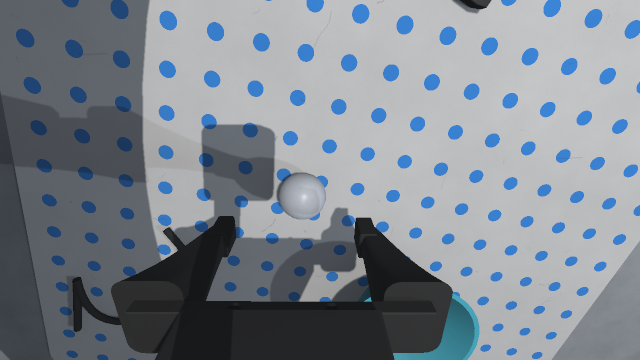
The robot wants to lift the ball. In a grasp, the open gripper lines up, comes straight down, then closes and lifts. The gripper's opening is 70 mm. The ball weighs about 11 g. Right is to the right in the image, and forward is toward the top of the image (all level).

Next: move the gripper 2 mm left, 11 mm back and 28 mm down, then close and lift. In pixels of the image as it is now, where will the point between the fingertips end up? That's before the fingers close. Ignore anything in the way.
(296, 220)

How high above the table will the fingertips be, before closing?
20 mm

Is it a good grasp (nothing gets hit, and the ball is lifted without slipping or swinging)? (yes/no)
no

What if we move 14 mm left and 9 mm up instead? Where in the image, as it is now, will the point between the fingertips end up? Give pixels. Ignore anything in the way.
(270, 236)
